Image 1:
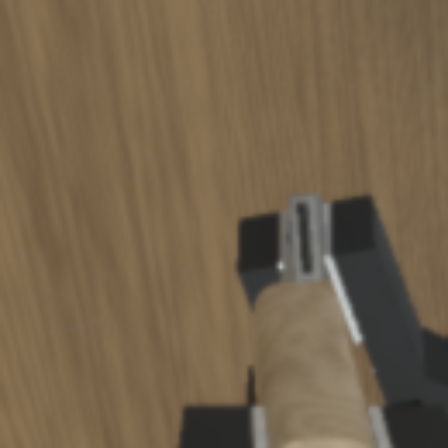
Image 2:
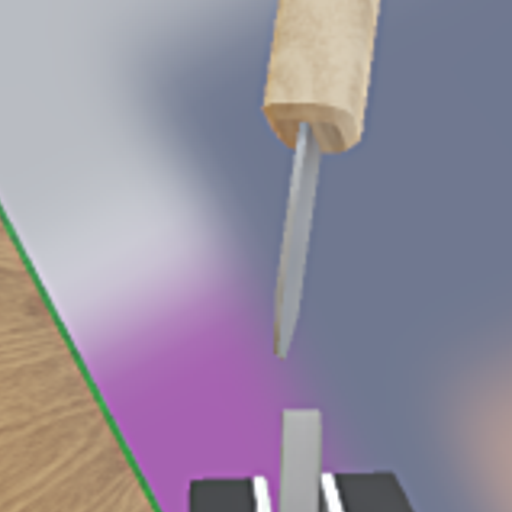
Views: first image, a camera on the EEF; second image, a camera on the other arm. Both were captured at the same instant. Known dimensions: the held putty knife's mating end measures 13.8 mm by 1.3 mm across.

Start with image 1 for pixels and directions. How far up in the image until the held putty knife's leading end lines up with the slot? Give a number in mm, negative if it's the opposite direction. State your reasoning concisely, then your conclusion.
Leading end at [283, 262], slot at [305, 237]
Gap along the axis ≈ 11.3 mm
Pushed straight in, it lands at [288, 262]
Its miss has a component of 25.2 px down in the image
Scale that way ≈ 4.78 px/mm
Offset = 25.2 / 4.78 = 5.3 mm
Answer: 5.3
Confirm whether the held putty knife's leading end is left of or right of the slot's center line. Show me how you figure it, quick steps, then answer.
Leading end at [283, 262], slot at [305, 237]
Gap along the axis ≈ 11.3 mm
Pushed straight in, it lands at [288, 262]
Its miss has a component of 16.4 px left
Scale that way ≈ 4.77 px/mm
Offset = 16.4 / 4.77 = 3.4 mm
Answer: Left
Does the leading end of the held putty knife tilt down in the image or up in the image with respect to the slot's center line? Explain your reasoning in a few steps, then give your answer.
Leading end at [283, 262]
50 mm back along its center line: [300, 363]
If it were straight, that would be at [252, 261]
The difference has a component of 102.9 px down in the image
At about 6.14 px/mm, that's 102.9 / 6.14 = 16.8 mm
Its back end leans asin(16.8 / 50) = 20° that way, so its leading end points up in the image
Answer: Up
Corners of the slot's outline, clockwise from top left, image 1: [296, 202], [308, 200], [314, 272], [301, 273]
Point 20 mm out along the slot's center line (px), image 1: [296, 234]
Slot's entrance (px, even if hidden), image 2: [303, 435]
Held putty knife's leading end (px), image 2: [279, 356]
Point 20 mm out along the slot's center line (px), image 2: [306, 324]
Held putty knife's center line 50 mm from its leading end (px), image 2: [322, 55]
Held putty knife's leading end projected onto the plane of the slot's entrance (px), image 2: [277, 421]
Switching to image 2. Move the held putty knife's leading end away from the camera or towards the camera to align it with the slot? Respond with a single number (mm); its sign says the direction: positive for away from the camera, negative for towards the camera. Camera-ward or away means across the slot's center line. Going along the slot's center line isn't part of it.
4.8
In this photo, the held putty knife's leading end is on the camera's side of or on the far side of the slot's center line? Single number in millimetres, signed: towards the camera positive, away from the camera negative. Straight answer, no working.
4.8
